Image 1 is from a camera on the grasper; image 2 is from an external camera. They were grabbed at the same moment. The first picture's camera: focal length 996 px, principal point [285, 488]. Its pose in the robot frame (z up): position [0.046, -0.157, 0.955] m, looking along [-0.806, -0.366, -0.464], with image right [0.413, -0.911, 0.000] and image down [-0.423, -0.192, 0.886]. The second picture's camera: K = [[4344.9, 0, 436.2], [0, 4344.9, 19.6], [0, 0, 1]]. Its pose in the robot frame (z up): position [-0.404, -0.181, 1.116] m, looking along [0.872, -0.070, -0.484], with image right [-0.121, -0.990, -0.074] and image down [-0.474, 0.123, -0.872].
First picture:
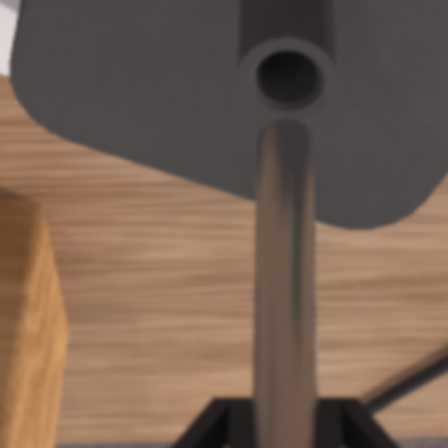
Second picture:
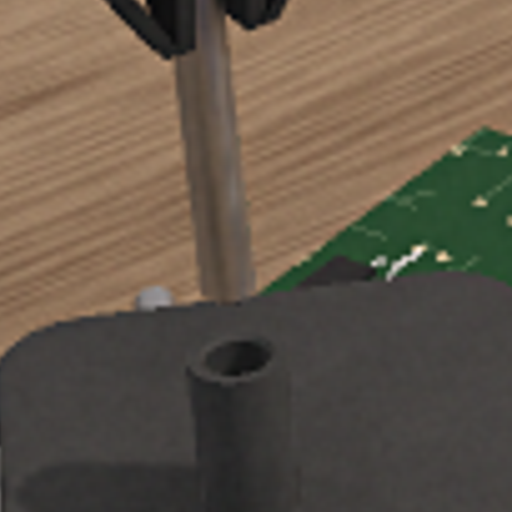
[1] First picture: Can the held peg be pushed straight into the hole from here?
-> Yes. It's lined up and straight, so slide it straight in.
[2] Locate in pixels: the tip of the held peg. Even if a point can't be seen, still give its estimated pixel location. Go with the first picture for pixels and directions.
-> [285, 136]
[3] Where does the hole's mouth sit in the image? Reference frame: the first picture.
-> [287, 81]
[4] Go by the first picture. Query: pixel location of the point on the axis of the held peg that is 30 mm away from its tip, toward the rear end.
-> [285, 377]
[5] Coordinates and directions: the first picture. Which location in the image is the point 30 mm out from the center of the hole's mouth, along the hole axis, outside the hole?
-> [287, 305]
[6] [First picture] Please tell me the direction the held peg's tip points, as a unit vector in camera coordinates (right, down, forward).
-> [0.00, -0.89, 0.47]
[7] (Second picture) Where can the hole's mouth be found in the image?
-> [236, 354]
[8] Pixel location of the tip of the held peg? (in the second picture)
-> [228, 293]
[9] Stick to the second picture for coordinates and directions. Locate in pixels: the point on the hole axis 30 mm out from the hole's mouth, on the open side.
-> [207, 107]
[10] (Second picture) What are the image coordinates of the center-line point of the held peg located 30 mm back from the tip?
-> [199, 41]
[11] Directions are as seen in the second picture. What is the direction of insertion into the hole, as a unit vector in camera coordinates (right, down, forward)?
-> [0.07, 0.87, 0.48]
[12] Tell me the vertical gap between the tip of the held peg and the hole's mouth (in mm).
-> 8 mm
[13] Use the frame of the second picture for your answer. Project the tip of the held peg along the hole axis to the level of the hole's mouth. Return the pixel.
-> [236, 356]
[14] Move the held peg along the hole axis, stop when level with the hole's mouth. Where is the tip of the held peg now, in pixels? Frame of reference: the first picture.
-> [285, 83]
